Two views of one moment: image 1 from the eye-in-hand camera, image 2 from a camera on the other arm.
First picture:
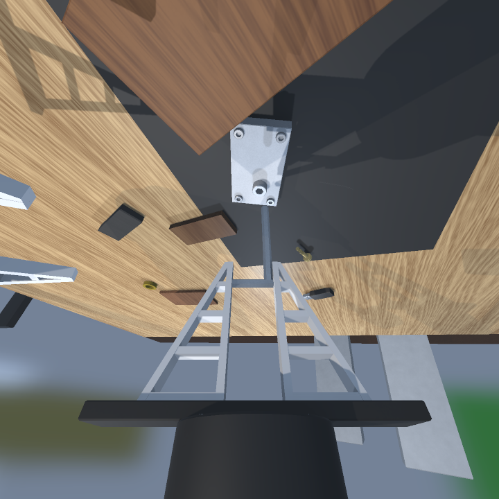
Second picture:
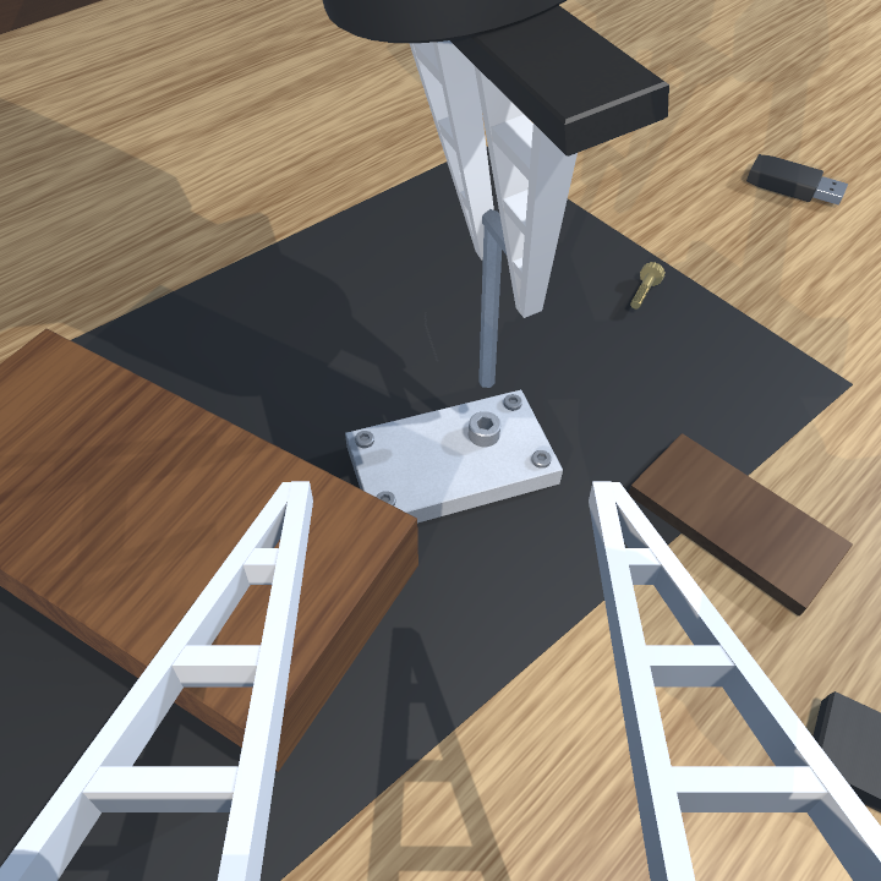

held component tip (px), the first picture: [264, 207]
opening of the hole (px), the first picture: [259, 191]
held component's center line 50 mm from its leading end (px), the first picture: [267, 270]
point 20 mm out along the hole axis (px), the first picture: [257, 211]
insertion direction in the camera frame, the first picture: [0.09, -0.83, 0.56]
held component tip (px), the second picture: [486, 383]
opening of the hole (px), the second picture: [485, 423]
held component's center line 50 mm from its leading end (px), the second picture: [492, 249]
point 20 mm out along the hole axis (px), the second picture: [488, 382]
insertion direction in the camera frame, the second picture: [-0.01, 0.61, 0.79]
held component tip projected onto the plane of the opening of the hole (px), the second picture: [484, 411]
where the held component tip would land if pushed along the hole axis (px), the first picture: [265, 193]

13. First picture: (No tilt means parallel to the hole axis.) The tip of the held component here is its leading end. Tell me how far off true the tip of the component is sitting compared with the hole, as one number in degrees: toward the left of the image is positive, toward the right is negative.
5°

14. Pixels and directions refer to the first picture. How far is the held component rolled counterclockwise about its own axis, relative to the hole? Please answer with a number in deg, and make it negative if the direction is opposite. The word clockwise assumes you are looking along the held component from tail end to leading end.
2

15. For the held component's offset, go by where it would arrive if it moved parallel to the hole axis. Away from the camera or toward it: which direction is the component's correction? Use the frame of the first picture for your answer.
Toward the camera.

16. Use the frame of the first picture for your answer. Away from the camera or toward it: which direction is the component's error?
Away from the camera.

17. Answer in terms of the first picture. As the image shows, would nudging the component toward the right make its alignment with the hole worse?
Yes

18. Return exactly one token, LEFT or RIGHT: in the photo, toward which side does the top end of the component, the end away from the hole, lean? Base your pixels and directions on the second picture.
LEFT

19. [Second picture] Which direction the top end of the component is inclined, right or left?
It is inclined to the left.
